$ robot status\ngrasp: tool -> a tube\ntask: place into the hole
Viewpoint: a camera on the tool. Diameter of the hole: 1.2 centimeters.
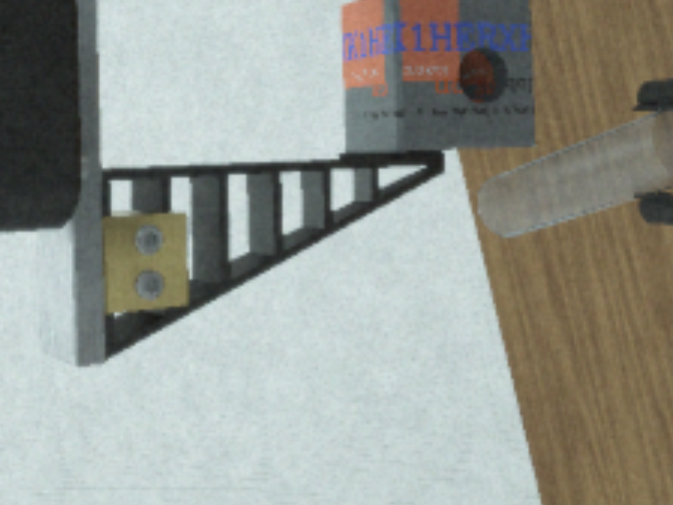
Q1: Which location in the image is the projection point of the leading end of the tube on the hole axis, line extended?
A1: (557, 66)
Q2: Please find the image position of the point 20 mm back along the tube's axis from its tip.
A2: (565, 184)
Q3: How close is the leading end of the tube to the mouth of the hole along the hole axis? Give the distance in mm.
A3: 25.7 mm
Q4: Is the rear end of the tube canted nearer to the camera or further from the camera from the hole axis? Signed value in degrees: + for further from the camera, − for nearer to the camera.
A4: -0.4
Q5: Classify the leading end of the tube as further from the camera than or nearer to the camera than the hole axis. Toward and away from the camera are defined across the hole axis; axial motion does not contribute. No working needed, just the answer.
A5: nearer
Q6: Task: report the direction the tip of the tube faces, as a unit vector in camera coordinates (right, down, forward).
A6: [-0.32, 0.26, 0.91]
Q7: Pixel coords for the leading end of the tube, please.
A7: (501, 207)
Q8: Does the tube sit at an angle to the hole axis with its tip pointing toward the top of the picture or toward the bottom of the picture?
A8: down
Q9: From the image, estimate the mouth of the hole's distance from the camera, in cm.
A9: 24.1 cm
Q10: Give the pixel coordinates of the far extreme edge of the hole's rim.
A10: (507, 75)
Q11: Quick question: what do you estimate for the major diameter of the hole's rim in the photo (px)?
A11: 57
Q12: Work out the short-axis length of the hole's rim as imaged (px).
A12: 49
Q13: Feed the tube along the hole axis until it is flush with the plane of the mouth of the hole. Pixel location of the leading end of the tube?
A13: (431, 201)
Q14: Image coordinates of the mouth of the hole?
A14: (483, 75)
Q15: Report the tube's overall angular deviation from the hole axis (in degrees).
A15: 13.2
